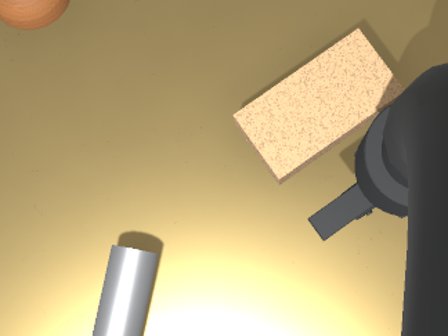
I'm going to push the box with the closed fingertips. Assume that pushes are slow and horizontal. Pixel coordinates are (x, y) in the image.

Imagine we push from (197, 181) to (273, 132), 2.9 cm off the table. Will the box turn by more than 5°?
No.
